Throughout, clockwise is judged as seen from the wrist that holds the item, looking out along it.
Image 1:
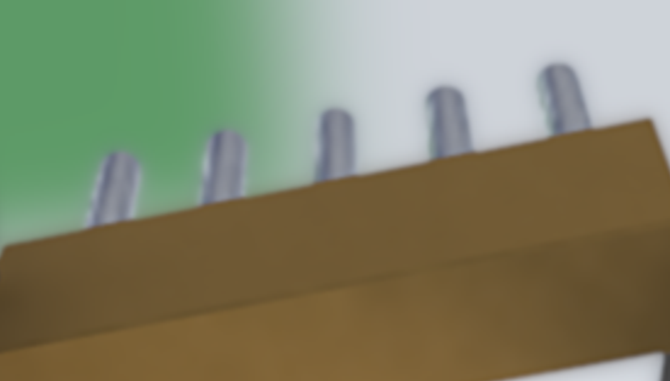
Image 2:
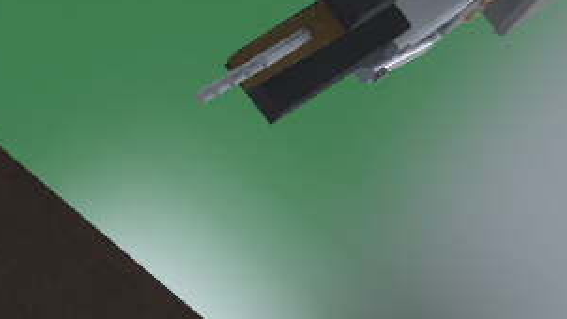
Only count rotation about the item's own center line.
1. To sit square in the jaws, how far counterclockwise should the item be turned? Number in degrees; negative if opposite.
-13

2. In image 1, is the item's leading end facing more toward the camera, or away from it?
away
